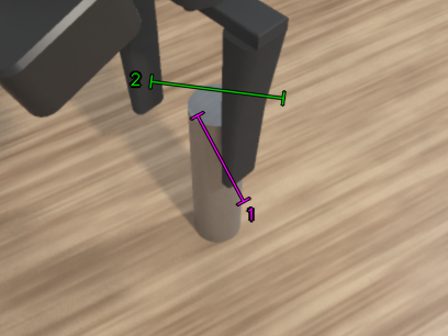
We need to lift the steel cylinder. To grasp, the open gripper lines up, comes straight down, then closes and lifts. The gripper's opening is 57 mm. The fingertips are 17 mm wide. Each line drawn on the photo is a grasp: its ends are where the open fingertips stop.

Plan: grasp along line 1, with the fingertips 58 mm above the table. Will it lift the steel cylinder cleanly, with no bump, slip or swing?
Yes
